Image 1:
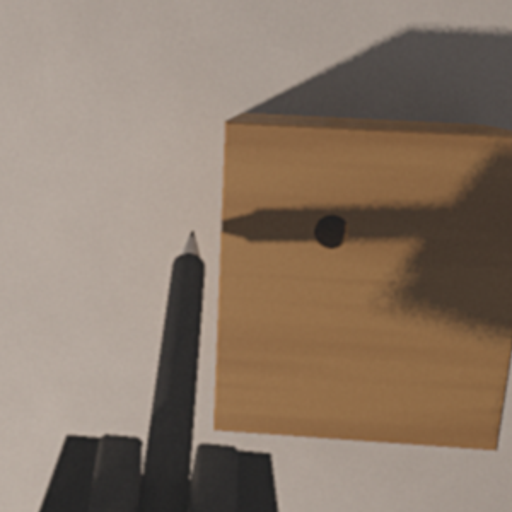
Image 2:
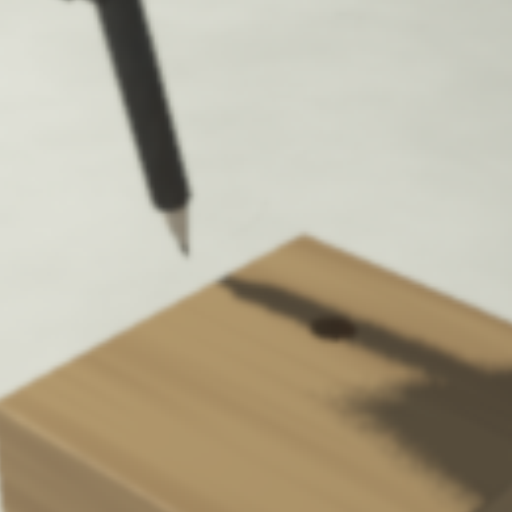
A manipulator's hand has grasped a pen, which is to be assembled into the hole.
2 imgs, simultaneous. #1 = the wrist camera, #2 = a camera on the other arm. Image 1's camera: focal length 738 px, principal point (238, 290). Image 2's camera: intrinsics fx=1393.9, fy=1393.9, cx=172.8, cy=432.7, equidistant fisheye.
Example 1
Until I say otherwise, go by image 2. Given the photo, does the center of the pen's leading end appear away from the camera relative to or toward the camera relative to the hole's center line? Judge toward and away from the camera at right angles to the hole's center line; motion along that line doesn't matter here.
away

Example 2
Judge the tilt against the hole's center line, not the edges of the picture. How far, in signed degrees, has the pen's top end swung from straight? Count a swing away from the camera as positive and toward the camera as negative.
-18°

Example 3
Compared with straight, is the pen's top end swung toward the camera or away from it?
The top end is swung toward the camera.

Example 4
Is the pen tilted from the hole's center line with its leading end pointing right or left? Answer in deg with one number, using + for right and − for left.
9

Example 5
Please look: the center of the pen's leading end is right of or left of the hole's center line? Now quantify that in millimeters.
25 mm left

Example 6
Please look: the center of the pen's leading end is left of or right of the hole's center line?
left
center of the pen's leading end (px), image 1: (192, 231)
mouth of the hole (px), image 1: (331, 231)
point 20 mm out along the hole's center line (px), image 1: (336, 250)
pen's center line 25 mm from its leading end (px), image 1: (185, 297)
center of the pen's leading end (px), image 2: (186, 256)
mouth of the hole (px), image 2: (332, 328)
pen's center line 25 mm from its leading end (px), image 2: (158, 150)
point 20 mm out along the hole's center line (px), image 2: (339, 218)
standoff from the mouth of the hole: 2 mm
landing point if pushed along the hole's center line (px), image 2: (186, 267)
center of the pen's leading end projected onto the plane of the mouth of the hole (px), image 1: (193, 230)
